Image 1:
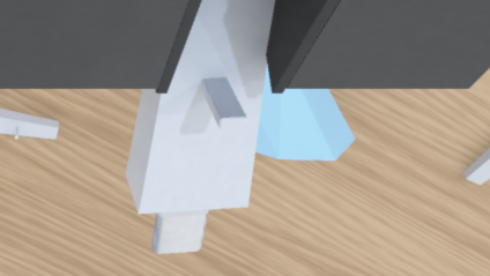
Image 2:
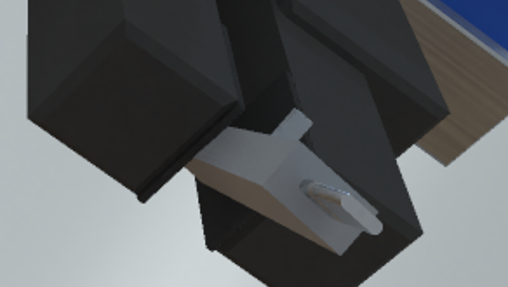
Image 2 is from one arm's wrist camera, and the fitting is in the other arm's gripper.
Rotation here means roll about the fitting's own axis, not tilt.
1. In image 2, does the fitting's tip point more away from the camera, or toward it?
Toward
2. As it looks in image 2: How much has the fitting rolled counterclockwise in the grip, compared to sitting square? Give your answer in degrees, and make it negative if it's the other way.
-6.1
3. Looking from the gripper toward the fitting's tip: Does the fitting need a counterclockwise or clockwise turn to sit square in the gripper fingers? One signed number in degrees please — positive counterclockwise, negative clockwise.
-6.1
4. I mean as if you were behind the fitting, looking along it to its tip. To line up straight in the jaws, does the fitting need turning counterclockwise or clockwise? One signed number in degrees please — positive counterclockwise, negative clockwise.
-6.1
